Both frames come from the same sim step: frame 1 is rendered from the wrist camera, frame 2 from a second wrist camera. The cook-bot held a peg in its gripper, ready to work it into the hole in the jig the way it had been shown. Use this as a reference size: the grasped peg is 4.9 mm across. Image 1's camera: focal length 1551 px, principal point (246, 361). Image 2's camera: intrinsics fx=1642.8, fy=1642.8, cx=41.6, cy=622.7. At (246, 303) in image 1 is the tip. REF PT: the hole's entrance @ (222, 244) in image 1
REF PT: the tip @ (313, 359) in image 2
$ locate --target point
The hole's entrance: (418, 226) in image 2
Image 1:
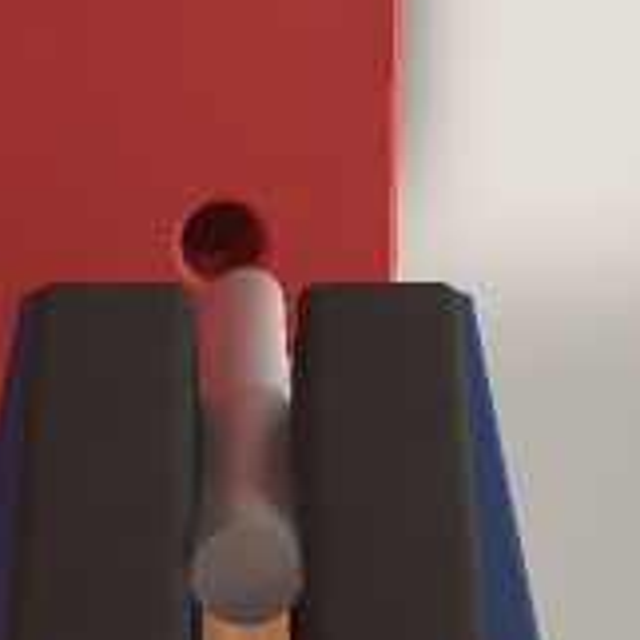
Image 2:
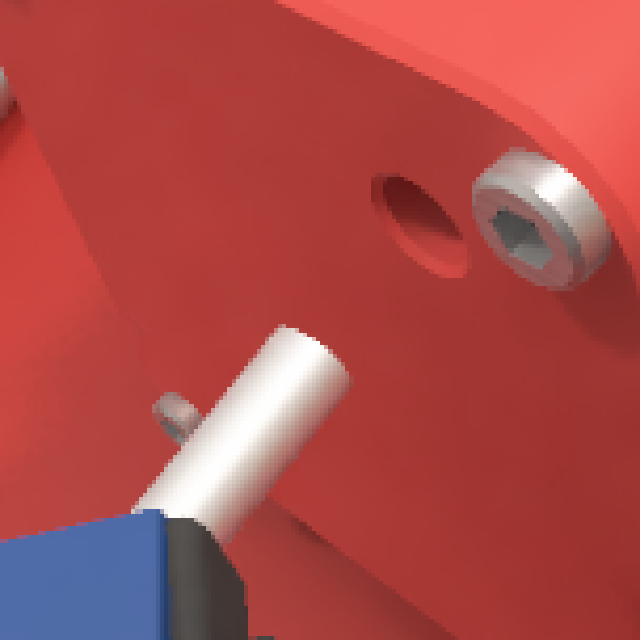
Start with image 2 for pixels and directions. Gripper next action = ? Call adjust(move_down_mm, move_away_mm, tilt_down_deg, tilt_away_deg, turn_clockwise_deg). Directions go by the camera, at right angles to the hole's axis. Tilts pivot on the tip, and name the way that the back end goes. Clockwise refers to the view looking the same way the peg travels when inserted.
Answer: adjust(-1.3, 2.1, -8, 0, 0)
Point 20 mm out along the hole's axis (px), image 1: (244, 299)
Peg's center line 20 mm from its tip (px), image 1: (246, 417)
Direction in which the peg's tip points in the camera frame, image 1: [0.00, -0.34, 0.94]
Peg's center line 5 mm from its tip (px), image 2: (253, 434)
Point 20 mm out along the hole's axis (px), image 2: (146, 481)
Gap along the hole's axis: 9.8 mm
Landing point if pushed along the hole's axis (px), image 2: (448, 232)
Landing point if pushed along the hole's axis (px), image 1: (235, 276)
